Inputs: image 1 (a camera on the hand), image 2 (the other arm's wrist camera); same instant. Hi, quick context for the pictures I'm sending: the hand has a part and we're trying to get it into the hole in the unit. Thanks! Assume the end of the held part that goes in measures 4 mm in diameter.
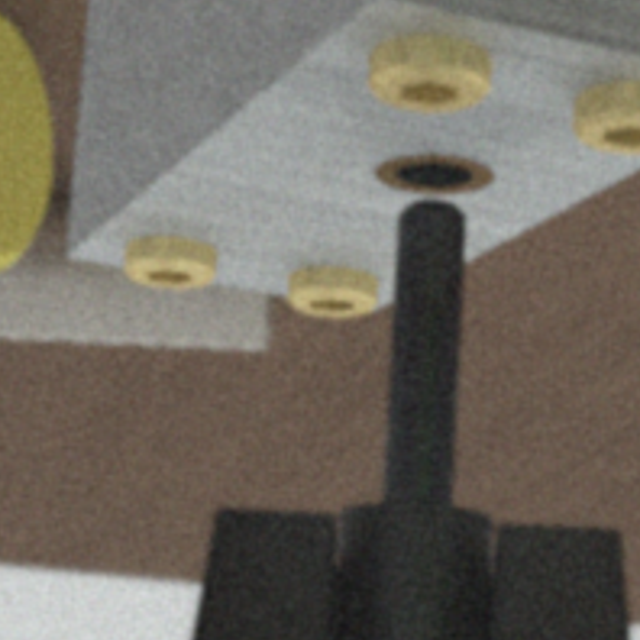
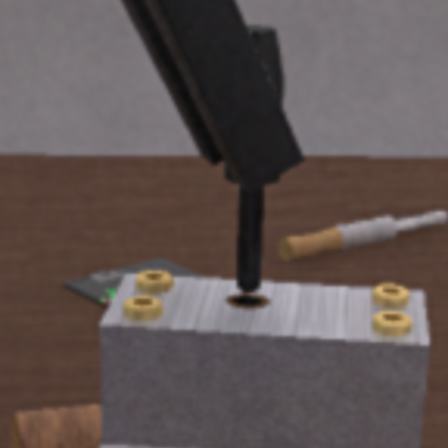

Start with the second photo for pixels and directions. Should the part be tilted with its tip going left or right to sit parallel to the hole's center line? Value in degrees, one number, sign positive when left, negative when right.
0

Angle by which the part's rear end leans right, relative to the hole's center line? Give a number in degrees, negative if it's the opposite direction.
0

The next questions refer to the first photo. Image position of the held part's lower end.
(432, 206)

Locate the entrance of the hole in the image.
(434, 174)

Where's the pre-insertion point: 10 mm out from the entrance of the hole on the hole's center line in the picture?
(425, 343)

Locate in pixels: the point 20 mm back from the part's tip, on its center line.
(415, 552)

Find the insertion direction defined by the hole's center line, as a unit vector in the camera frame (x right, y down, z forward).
[0.07, -0.97, 0.21]

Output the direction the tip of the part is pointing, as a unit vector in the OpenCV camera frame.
[0.07, -0.97, 0.21]

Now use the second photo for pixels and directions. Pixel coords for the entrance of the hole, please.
(247, 301)

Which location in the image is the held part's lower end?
(248, 289)

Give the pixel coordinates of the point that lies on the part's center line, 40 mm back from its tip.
(257, 30)

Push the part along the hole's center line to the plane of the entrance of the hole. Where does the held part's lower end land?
(247, 301)

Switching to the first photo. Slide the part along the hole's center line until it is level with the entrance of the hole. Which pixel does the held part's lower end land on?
(434, 174)
